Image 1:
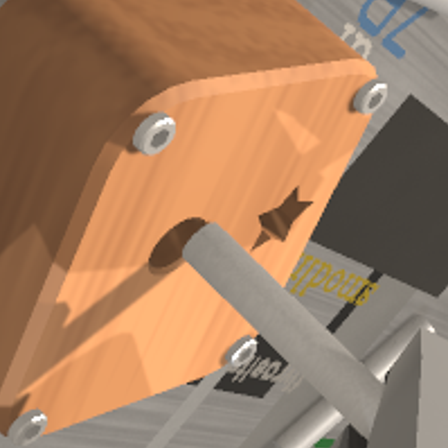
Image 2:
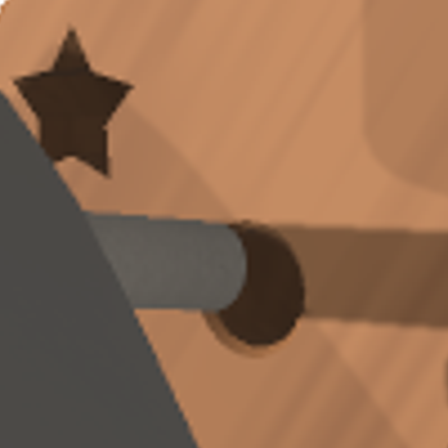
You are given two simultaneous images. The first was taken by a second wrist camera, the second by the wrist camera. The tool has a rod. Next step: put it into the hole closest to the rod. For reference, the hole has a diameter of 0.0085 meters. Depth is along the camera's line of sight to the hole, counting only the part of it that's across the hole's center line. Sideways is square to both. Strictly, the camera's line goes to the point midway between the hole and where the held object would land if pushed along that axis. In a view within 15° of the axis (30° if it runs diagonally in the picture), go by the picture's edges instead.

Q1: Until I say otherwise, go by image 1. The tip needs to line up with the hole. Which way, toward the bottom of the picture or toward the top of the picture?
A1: Down

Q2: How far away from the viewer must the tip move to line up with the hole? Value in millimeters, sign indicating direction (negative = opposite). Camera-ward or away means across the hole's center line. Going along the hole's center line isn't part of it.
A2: -2.2

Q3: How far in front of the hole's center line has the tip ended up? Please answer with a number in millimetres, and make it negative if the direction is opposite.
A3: -2.2

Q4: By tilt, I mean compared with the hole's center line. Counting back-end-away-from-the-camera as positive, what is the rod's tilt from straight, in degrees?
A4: 7 degrees

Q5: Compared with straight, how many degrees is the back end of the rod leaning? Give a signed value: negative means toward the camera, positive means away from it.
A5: +7°
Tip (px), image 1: x=200, y=240
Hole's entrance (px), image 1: x=177, y=246
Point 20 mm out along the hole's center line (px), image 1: x=277, y=344
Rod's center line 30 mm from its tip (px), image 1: x=357, y=394
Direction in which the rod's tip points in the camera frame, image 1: [-0.72, -0.65, 0.25]
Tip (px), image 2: x=211, y=266
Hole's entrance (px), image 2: x=250, y=288
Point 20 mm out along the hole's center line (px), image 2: x=69, y=317
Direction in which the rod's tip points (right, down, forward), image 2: [0.70, 0.15, 0.70]
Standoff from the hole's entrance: 0.6 mm
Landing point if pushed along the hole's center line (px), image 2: x=216, y=265
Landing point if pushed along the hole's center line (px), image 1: x=197, y=237
